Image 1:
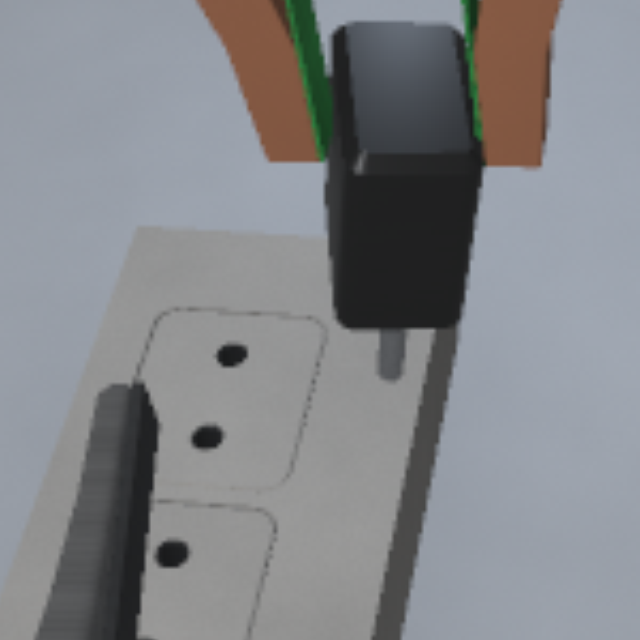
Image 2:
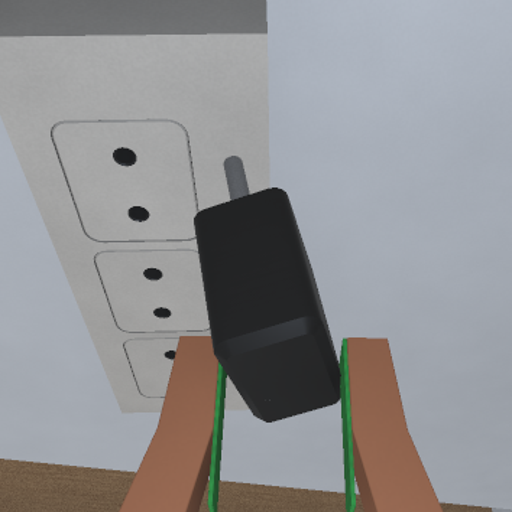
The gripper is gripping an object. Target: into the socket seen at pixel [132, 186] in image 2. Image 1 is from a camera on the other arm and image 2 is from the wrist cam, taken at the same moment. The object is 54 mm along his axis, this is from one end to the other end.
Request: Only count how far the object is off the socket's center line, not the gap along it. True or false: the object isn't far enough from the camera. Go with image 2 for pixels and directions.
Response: True
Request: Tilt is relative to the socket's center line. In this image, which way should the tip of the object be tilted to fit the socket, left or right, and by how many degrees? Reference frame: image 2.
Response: Right, 9 degrees
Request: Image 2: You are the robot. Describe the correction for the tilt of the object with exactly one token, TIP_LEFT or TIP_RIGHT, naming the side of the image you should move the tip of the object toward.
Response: TIP_RIGHT
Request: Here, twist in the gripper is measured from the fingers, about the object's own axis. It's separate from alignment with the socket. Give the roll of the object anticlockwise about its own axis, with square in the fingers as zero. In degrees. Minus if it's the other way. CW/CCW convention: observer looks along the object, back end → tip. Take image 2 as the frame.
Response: 14
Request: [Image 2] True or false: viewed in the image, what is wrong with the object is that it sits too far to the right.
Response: True
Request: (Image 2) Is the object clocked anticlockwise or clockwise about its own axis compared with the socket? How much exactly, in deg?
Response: anticlockwise, 14 deg
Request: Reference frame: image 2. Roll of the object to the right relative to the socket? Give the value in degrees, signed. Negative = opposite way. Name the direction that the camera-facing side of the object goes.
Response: -14
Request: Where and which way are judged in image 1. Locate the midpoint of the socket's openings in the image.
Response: (219, 395)
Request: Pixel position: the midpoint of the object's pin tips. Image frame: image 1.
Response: (385, 330)
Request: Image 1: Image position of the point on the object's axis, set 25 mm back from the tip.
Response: (394, 227)
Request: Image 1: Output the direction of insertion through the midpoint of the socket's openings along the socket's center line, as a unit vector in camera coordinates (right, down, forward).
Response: [0.05, 0.61, 0.79]
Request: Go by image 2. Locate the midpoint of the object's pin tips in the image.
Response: (244, 191)
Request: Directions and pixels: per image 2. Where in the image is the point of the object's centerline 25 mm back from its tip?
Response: (262, 270)
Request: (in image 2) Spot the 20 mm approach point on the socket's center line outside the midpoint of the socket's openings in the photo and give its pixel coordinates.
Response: (123, 243)
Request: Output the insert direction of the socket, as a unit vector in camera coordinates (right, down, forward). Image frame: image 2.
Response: [-0.03, -0.82, 0.57]
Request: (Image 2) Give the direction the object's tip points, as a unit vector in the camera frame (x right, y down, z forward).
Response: [-0.18, -0.81, 0.56]
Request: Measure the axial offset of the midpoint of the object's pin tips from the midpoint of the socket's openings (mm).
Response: 11 mm
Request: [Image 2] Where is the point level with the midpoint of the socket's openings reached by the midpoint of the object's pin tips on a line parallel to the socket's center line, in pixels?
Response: (244, 160)
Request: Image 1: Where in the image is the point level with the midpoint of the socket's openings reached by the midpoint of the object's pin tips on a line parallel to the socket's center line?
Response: (391, 373)
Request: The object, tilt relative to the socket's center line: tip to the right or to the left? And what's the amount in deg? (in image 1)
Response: left, 8 deg
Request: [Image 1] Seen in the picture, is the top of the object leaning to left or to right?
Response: right
